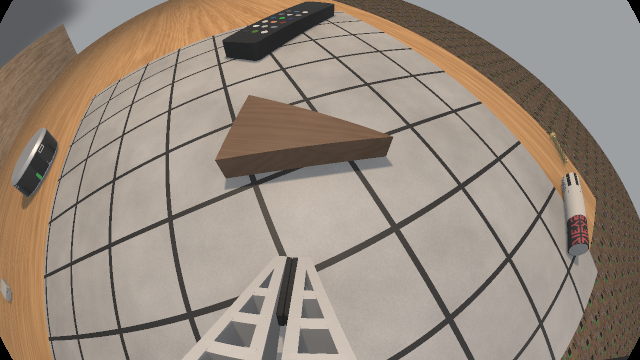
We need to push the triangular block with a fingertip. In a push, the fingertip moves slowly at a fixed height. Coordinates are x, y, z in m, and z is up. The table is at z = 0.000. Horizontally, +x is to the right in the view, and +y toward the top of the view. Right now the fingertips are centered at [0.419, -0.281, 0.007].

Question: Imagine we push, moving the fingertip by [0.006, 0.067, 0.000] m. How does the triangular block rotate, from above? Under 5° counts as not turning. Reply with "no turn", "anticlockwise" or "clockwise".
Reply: anticlockwise

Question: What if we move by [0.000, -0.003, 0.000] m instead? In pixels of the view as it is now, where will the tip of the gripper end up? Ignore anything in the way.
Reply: [293, 269]
